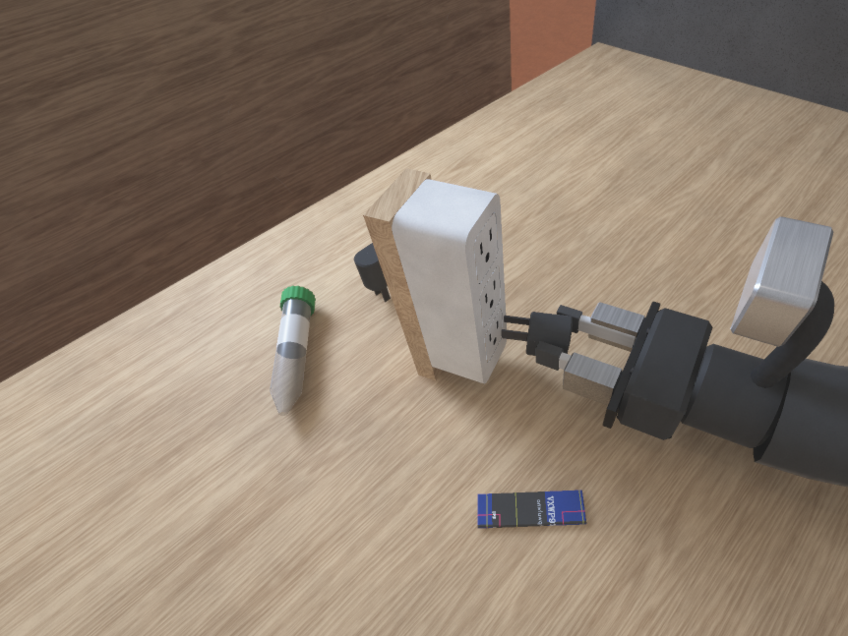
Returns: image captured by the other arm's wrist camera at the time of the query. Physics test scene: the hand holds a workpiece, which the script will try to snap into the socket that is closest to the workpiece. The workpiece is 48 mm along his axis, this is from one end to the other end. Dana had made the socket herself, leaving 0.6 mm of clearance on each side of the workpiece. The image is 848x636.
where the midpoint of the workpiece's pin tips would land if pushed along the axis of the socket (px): [499, 329]
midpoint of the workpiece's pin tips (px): [502, 330]
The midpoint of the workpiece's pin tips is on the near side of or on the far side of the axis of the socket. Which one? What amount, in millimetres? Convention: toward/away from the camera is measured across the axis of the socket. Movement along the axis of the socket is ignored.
Hard to tell from this view: probably between 4.0 mm to the far side and 15.0 mm to the far side. I'd look again from closer, or from another side.
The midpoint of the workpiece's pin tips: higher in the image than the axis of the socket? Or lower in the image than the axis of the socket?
higher
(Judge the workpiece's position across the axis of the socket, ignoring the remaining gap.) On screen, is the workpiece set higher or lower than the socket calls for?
higher
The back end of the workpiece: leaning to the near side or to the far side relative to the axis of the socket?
far side
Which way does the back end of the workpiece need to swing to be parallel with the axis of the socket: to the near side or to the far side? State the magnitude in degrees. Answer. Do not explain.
near side, 12 degrees
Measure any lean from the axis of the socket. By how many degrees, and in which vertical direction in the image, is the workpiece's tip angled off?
9° down
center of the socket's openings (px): [494, 335]
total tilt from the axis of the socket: 15 degrees
